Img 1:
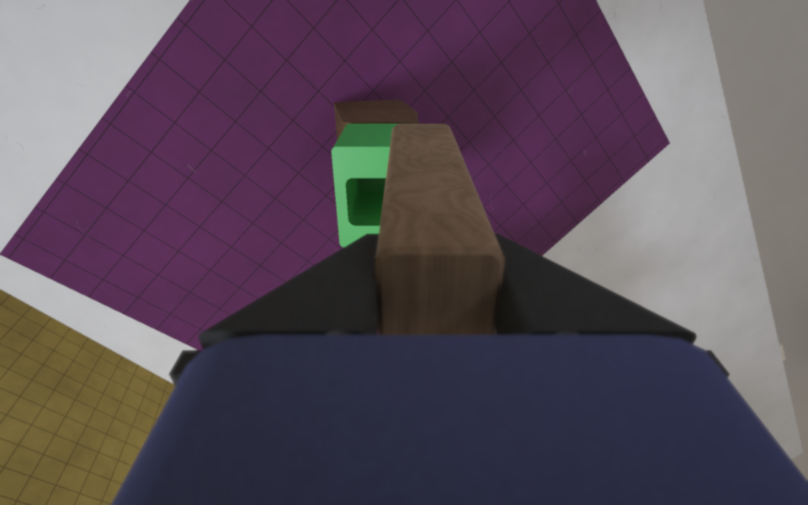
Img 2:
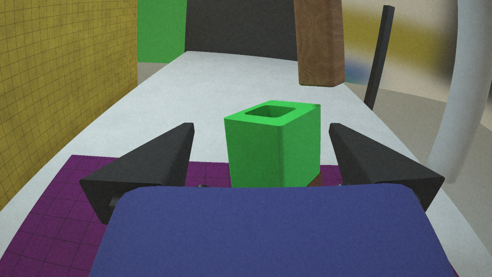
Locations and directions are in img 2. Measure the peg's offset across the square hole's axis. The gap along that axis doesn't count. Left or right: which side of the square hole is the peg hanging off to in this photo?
right
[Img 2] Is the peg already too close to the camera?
No
